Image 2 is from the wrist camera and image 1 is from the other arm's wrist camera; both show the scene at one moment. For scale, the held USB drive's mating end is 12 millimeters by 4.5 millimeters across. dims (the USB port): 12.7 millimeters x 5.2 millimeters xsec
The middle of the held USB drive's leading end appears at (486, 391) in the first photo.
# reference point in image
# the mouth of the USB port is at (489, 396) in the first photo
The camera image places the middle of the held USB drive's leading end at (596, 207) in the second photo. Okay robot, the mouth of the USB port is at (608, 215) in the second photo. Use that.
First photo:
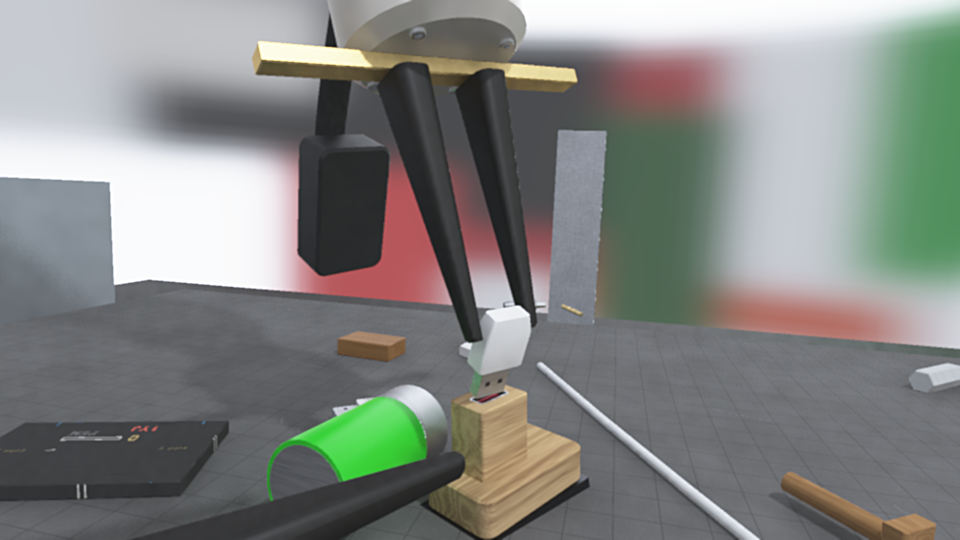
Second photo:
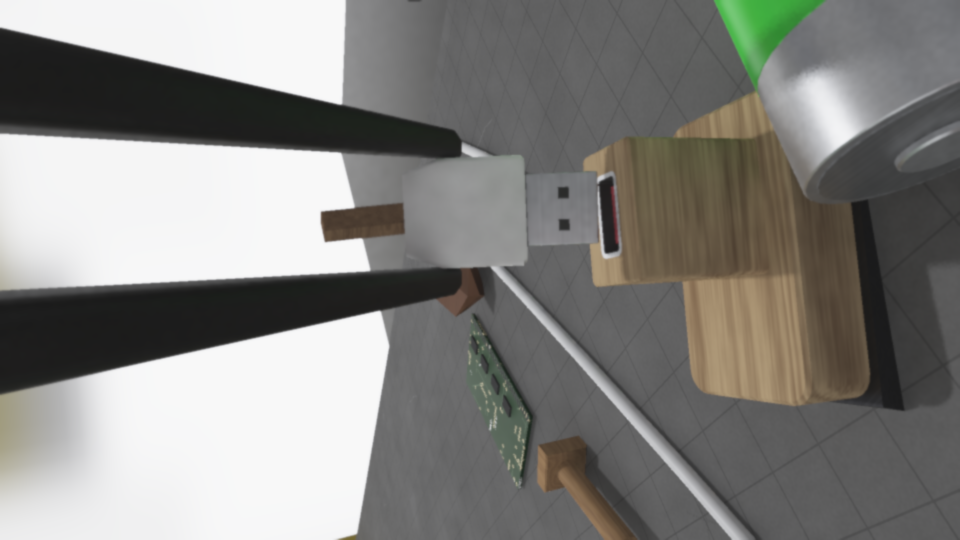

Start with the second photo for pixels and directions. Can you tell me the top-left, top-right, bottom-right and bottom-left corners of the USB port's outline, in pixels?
(598, 181), (613, 174), (619, 251), (604, 254)
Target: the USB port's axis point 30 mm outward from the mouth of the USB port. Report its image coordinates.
(437, 219)
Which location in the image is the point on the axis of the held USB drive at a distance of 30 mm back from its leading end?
(419, 214)
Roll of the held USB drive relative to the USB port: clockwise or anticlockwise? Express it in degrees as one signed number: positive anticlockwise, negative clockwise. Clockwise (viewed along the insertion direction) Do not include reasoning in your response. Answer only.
-10
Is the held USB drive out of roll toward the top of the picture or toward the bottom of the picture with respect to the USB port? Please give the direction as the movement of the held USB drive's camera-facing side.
down
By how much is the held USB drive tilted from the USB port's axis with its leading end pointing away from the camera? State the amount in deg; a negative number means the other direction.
-21
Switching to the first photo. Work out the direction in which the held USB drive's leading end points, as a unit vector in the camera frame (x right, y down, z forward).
[-0.21, 0.87, 0.44]
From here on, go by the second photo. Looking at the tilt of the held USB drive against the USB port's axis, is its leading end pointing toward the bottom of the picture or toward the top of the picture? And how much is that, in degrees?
up, 1 degree
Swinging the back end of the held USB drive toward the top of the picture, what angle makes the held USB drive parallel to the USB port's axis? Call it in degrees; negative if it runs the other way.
1
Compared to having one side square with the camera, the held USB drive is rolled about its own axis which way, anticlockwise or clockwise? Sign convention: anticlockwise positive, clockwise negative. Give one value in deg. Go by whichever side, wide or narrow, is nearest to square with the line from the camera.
-1
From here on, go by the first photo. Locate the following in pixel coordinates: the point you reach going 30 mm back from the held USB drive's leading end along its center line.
(506, 319)
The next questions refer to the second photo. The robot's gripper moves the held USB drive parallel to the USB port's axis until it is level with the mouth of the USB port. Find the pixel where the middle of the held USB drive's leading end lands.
(607, 207)
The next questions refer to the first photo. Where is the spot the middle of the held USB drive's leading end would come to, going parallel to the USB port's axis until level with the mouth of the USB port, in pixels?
(486, 397)
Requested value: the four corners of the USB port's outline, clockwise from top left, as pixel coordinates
(471, 399), (496, 388), (507, 392), (482, 403)
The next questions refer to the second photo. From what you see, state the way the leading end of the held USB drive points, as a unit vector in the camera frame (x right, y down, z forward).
[1.00, -0.04, -0.04]
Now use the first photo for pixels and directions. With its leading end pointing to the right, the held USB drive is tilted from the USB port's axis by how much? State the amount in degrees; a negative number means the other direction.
-13
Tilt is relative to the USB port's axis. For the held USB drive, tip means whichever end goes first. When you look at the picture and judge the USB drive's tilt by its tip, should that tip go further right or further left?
The tip should go further right.
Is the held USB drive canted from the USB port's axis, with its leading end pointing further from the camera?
yes
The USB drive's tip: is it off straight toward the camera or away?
Away, by 16°.
